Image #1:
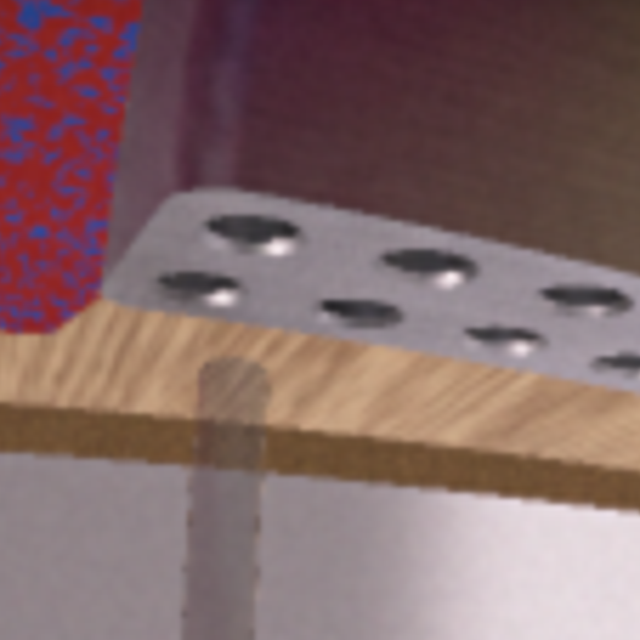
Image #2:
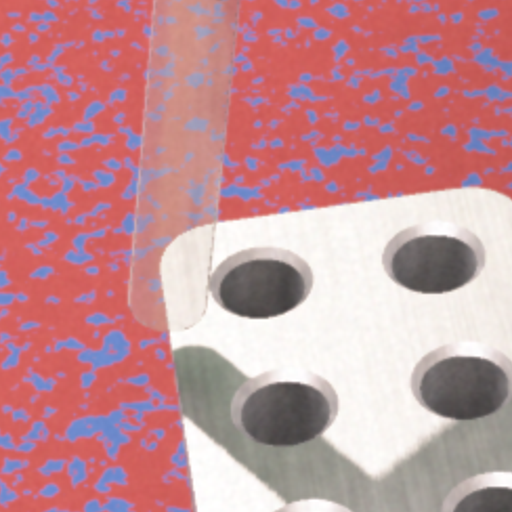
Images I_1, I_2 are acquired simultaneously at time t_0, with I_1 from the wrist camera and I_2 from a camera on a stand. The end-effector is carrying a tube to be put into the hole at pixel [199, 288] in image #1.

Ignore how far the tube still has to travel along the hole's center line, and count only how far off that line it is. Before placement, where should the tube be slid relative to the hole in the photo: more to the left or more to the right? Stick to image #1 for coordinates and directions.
It should be slid more to the left.
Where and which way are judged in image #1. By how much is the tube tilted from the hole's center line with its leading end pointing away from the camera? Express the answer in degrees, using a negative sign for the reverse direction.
10
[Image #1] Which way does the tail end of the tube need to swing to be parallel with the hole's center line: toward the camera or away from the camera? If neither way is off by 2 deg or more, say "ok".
Away
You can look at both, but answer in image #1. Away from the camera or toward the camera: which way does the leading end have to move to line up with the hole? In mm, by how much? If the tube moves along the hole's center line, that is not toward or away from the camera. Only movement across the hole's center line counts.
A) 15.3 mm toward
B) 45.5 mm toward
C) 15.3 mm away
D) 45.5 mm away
A
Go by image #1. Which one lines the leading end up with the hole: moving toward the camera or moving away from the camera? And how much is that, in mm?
15.3 mm toward
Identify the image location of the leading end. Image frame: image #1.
(235, 370)
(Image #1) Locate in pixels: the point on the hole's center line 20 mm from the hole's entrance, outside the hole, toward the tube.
(185, 429)
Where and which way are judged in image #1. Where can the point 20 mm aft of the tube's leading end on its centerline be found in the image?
(225, 497)
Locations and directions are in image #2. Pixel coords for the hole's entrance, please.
(261, 282)
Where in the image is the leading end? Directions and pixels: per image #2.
(167, 308)
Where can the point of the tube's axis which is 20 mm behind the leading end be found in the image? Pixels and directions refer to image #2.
(178, 189)
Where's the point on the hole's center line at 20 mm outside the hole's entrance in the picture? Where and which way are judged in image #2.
(250, 172)
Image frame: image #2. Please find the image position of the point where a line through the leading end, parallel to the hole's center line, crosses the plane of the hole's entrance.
(172, 348)
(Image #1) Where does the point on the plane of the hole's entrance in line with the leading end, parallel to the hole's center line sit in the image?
(239, 323)
